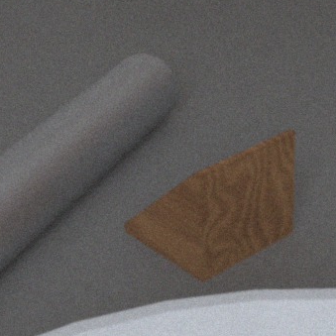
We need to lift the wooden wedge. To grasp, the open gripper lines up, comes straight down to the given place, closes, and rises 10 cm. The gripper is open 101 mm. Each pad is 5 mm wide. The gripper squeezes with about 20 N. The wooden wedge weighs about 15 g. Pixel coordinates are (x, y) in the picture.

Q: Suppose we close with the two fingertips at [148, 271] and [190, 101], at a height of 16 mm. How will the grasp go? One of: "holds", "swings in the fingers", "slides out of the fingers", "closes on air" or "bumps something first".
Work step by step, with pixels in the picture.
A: Way in: clear.
The fingers overlap it by 8 mm from their tips.
They meet a corner or a slope.
That's too steep for friction to hold.
Answer: slides out of the fingers
